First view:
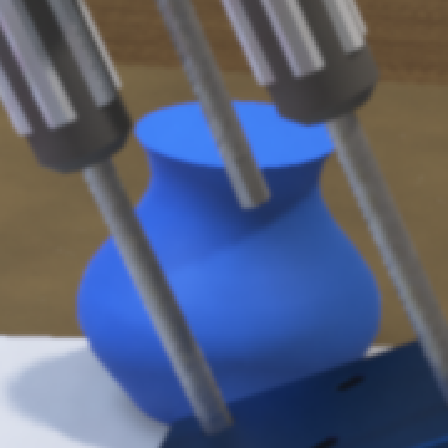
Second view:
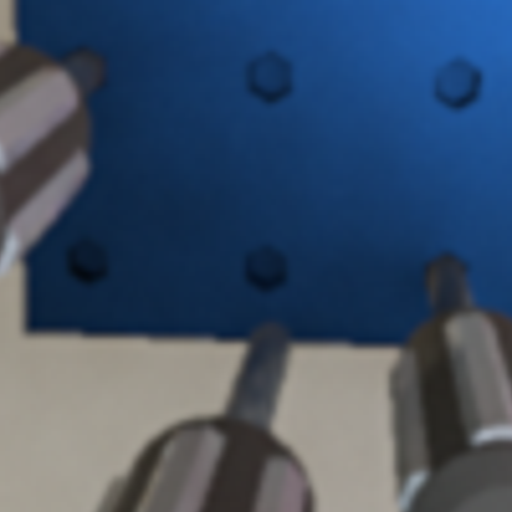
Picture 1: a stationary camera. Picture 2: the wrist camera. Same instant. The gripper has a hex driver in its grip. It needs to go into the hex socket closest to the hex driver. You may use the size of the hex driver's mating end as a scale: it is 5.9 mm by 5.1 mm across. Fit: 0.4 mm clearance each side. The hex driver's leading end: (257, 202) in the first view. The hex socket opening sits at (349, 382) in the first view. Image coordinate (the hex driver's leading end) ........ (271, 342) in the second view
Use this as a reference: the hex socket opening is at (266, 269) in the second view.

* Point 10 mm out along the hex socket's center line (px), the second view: (263, 283)
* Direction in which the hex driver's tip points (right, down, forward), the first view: [0.32, 0.89, 0.31]

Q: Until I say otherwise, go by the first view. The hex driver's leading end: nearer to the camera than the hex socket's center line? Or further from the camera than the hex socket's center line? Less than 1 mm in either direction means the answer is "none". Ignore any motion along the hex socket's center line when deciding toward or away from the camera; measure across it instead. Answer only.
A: Further

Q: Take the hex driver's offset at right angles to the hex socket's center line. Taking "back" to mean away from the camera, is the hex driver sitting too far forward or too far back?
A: too far back
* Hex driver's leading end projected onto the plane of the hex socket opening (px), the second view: (282, 278)
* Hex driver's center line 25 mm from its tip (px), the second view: (255, 392)
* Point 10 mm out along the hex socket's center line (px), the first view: (329, 336)
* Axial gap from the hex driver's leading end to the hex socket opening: 39 mm

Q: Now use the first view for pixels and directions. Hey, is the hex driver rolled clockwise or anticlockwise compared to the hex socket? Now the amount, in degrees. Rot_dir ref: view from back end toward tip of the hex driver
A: Can't tell exactly from this view: somewhere between 22 deg clockwise and 10 deg anticlockwise. A closer look or another angle would help.
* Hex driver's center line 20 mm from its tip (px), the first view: (216, 106)
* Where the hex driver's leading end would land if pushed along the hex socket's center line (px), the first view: (338, 383)

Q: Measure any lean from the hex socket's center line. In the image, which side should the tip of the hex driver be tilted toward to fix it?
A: Right

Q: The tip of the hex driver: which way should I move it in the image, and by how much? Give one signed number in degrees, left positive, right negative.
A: -2°
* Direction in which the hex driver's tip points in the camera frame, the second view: [0.06, -0.39, 0.92]
